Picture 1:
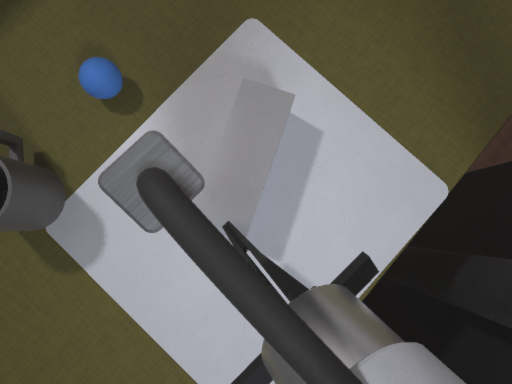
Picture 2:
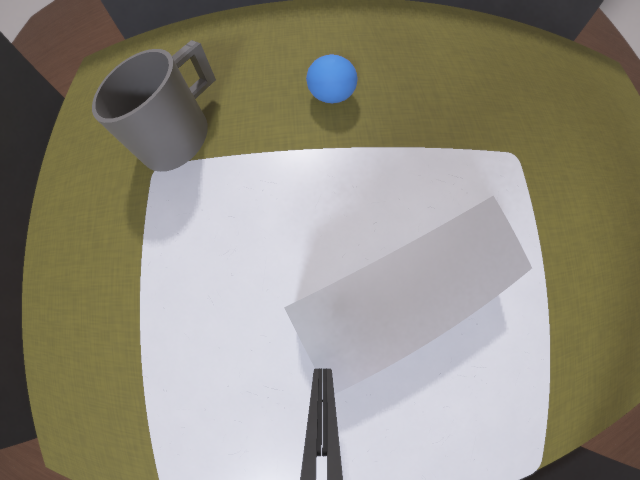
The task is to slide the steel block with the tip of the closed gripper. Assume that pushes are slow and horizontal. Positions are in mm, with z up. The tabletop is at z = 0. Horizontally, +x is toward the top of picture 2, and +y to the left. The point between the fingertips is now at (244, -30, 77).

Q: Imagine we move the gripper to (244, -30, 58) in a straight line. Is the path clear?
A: Yes.
